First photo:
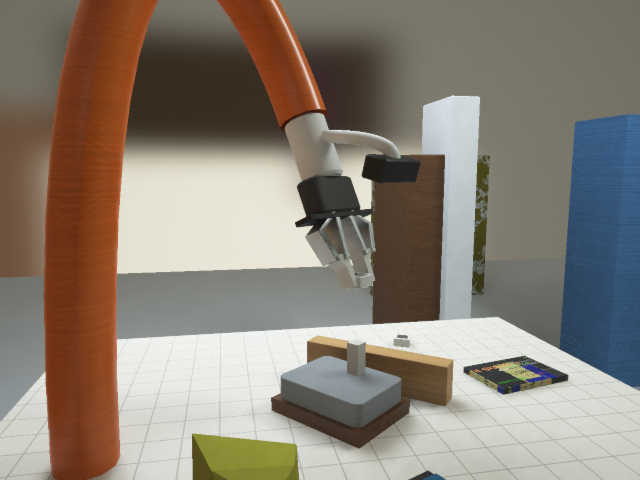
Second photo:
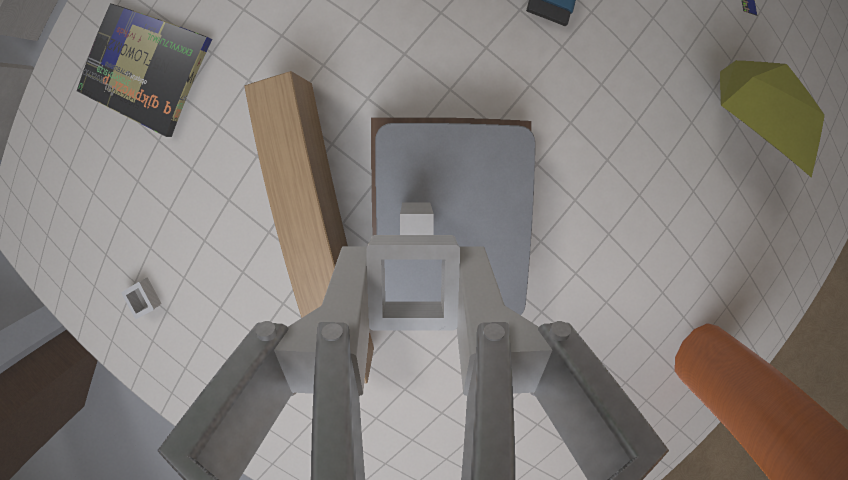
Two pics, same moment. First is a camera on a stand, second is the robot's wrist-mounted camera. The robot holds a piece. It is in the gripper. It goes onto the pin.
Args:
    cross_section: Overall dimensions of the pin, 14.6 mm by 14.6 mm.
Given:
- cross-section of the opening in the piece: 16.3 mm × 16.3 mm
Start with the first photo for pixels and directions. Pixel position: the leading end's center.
[357, 285]
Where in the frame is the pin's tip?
[356, 342]
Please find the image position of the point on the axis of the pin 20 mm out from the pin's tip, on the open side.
[356, 324]
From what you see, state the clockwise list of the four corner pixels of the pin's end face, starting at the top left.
[347, 342], [355, 339], [365, 341], [357, 345]
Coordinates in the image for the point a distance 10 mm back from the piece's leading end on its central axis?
[358, 276]
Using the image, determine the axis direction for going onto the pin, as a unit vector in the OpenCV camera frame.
[0.00, 0.99, 0.13]
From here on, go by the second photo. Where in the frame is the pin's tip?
[416, 230]
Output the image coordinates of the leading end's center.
[413, 275]
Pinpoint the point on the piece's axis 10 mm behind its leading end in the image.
[413, 286]
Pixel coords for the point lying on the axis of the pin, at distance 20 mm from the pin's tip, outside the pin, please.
[417, 240]
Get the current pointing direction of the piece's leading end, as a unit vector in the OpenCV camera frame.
[0.00, -0.25, 0.97]
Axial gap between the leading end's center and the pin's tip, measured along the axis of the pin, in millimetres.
63.3 mm
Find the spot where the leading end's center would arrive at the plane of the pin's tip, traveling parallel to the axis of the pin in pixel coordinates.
[413, 230]
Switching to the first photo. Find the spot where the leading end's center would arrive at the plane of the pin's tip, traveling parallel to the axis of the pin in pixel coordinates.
[357, 341]
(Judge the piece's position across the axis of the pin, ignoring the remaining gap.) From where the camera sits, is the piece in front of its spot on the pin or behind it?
behind
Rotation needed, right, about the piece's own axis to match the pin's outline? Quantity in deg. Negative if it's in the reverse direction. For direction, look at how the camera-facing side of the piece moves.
0
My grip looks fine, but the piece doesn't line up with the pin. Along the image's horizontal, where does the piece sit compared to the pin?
To the right of it.
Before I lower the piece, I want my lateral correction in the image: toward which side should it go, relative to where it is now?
The left.
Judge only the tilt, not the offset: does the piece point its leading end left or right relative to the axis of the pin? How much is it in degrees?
0 degrees
